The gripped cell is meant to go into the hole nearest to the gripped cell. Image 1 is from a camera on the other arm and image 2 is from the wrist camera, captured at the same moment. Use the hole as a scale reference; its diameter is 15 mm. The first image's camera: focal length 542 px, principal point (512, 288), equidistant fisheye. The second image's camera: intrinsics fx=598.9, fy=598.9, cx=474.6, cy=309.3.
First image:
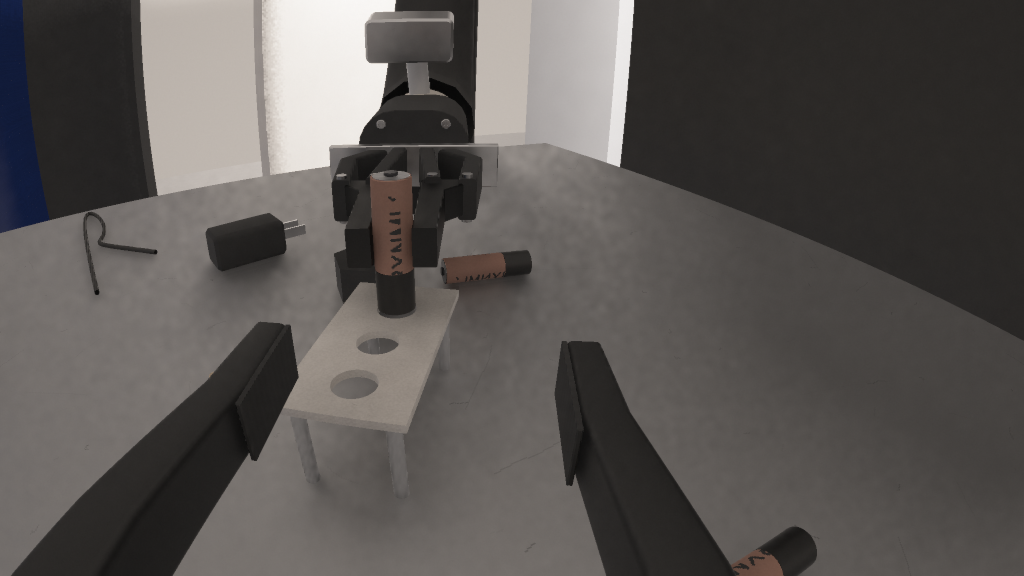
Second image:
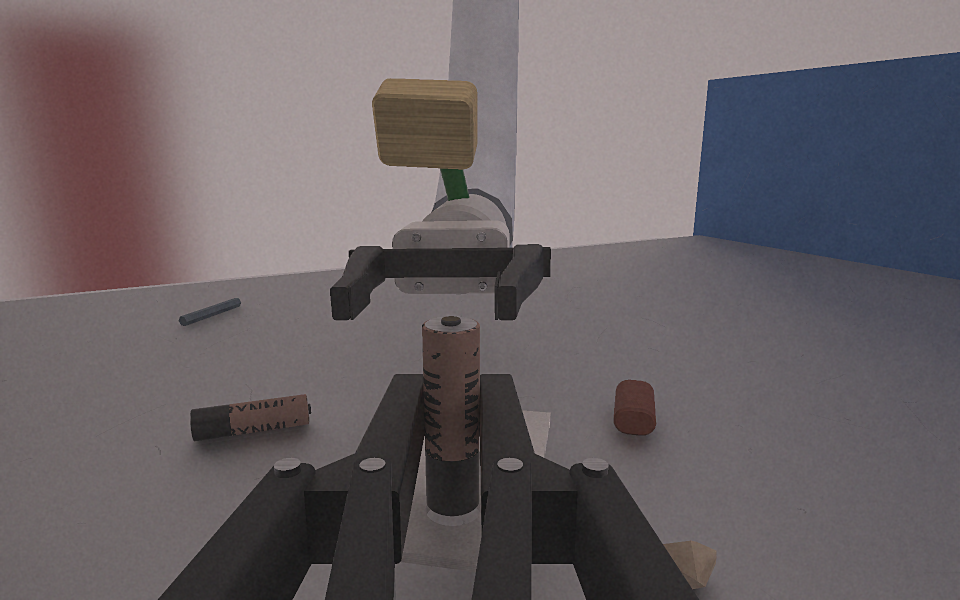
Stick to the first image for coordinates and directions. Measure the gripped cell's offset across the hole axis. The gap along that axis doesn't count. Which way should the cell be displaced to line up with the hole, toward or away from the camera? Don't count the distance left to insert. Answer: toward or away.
away
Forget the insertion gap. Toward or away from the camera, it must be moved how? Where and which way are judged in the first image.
Away from the camera
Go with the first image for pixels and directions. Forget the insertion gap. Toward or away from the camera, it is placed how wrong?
Too much toward the camera
